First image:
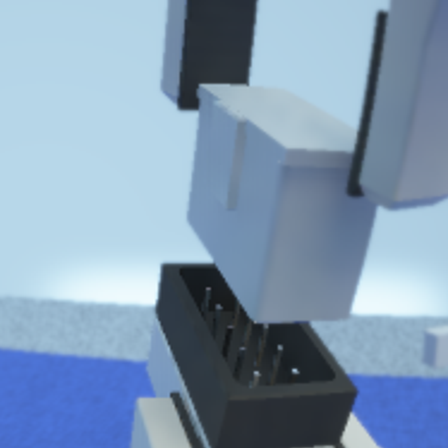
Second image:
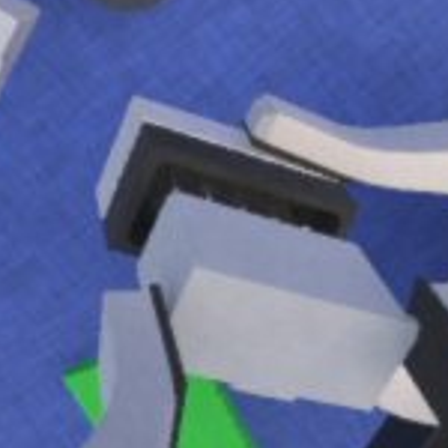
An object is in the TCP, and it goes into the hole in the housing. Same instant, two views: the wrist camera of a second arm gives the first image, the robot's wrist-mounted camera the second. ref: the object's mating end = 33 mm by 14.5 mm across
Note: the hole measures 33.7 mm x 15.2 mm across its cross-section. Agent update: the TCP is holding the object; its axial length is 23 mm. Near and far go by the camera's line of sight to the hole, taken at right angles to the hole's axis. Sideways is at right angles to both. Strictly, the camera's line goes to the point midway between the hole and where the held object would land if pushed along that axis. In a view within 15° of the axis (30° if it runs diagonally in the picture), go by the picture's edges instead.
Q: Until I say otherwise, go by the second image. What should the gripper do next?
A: It's lined up and straight, so guide it straight in.
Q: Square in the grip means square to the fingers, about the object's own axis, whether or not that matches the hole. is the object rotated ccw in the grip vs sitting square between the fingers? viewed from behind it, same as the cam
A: no
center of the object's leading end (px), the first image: [260, 263]
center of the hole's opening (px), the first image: [250, 317]
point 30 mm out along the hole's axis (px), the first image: [285, 125]
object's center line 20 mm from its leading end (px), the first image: [282, 130]
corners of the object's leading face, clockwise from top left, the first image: [184, 218], [264, 219], [353, 320], [252, 325]
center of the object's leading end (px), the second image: [251, 259]
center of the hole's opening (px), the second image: [237, 230]
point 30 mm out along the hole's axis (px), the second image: [289, 336]
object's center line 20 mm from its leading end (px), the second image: [286, 335]
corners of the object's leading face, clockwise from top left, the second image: [170, 188], [361, 245], [320, 320], [133, 272]
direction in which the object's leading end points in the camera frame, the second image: [-0.04, -0.35, 0.94]
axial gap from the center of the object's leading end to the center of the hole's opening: 0.92 cm
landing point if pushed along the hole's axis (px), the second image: [237, 231]
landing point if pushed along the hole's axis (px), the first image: [248, 317]
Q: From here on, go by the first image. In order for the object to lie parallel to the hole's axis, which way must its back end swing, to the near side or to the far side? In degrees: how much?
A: 0°
